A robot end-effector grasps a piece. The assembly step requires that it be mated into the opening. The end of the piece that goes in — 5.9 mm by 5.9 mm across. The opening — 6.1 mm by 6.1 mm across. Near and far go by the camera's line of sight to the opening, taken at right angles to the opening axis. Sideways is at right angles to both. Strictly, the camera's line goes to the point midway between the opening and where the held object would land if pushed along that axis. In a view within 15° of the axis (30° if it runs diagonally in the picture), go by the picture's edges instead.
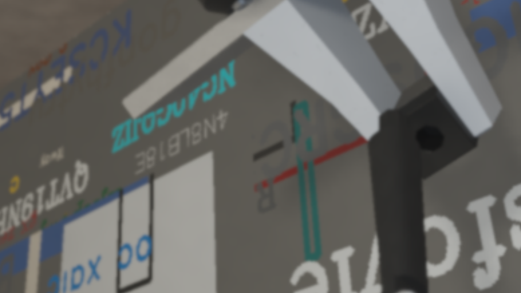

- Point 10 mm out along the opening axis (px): (422, 158)
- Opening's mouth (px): (429, 139)
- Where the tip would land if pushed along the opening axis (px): (394, 113)
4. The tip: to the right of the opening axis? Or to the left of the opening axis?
Left
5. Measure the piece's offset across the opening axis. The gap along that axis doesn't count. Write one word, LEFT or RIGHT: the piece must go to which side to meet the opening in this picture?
RIGHT
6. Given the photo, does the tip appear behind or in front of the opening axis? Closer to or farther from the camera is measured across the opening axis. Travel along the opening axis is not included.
In front
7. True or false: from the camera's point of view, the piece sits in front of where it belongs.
True
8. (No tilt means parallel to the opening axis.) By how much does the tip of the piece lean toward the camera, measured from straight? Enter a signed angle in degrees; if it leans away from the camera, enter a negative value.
10.1°
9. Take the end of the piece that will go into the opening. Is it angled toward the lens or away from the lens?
Toward the lens
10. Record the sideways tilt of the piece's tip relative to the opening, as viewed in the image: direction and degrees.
Left, 17.6°
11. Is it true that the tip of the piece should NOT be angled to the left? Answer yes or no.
yes
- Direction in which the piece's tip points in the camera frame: [-0.09, -0.57, 0.82]
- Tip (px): (391, 119)
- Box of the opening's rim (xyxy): [415, 126, 443, 151]
